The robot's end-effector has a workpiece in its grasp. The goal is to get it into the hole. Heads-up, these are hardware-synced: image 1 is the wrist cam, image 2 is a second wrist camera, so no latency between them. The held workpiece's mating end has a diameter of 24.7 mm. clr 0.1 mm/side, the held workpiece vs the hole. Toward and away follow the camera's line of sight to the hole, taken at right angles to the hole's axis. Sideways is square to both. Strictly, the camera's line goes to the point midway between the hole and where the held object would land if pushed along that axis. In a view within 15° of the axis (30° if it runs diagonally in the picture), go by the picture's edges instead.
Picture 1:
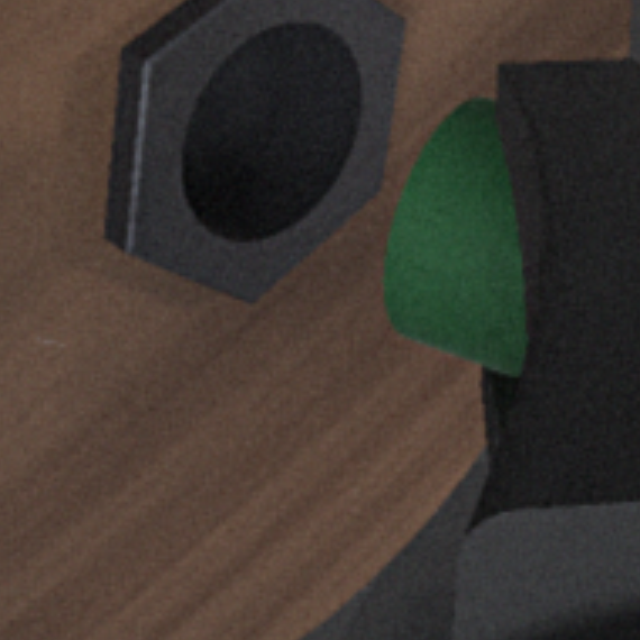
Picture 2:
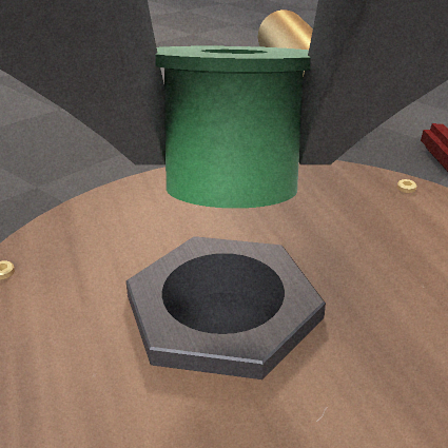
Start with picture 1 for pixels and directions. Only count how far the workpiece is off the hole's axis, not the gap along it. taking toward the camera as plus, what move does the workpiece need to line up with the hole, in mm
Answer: +3.2 mm
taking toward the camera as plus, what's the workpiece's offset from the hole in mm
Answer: -3.2 mm
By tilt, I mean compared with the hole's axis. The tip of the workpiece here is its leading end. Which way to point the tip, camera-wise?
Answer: Away from the camera.
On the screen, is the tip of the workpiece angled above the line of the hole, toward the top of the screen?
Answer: No
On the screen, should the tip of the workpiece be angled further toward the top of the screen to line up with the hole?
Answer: Yes
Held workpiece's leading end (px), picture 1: (450, 218)
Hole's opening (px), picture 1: (276, 133)
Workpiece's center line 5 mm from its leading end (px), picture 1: (496, 233)
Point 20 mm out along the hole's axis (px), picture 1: (411, 204)
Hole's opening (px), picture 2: (223, 290)
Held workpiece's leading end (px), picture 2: (231, 187)
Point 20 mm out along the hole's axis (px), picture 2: (222, 207)
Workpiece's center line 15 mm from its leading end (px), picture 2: (233, 108)
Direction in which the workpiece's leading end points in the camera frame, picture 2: [-0.02, 0.96, 0.27]
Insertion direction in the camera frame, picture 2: [0.00, 0.86, 0.50]
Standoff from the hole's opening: 22.6 mm
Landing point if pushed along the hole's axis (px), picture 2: (231, 281)
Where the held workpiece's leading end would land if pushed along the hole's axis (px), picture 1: (296, 140)
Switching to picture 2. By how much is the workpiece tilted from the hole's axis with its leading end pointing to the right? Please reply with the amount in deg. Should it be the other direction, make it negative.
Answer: -1
